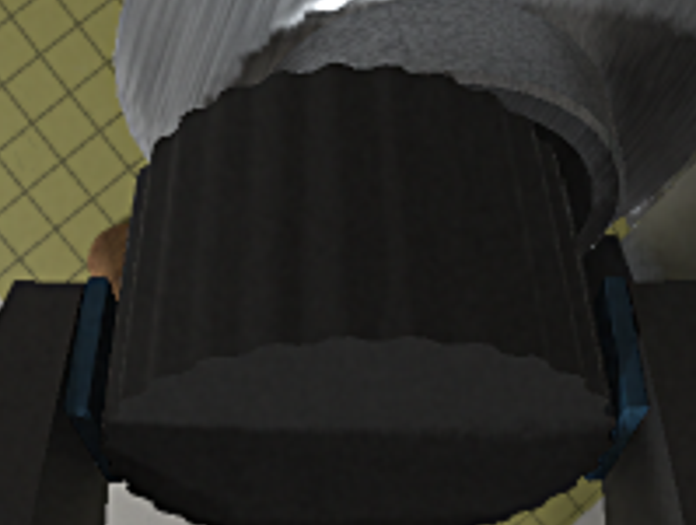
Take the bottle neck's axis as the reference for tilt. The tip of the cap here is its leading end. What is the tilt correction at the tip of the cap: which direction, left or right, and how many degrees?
Right, 2°

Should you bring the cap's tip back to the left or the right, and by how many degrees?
The right, 2°

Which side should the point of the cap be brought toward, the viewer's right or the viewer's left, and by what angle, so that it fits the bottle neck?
The viewer's right, 2°

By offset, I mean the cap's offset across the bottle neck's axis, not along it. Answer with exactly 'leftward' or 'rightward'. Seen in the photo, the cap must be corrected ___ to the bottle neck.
rightward

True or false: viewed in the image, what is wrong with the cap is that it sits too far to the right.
False

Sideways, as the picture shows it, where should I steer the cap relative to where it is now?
Further right
